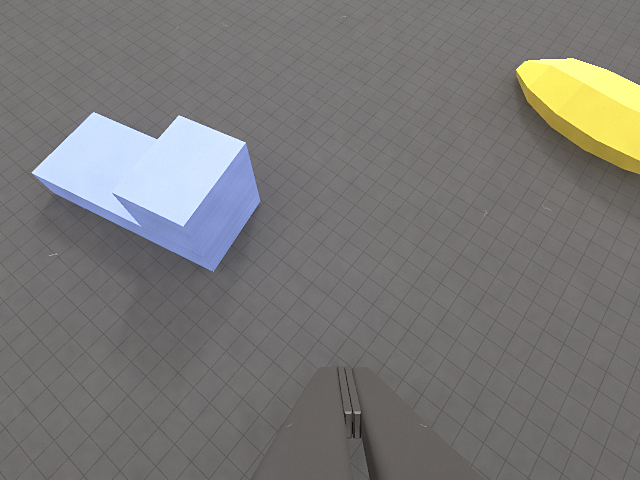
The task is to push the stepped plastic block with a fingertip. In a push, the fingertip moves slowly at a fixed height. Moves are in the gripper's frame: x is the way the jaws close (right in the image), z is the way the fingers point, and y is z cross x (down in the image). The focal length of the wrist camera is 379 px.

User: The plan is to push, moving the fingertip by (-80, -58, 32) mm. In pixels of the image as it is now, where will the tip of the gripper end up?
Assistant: (160, 219)

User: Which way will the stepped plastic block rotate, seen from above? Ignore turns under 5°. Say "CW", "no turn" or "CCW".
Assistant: CW
